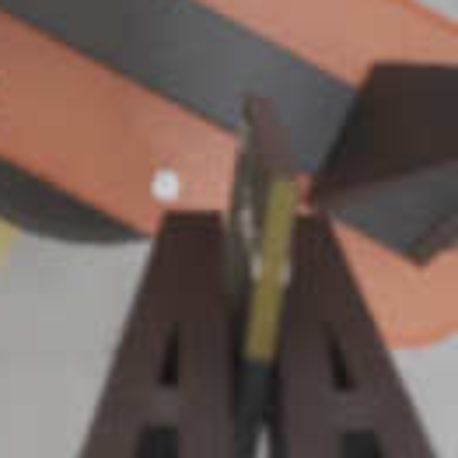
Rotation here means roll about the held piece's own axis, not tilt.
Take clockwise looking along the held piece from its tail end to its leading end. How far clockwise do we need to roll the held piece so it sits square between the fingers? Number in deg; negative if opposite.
-6

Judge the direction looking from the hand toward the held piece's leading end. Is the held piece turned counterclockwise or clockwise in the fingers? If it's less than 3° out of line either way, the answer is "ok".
clockwise

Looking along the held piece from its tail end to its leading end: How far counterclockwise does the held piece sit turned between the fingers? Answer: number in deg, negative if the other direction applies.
-6

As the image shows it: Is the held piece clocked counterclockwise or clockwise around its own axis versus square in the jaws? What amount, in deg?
6° clockwise
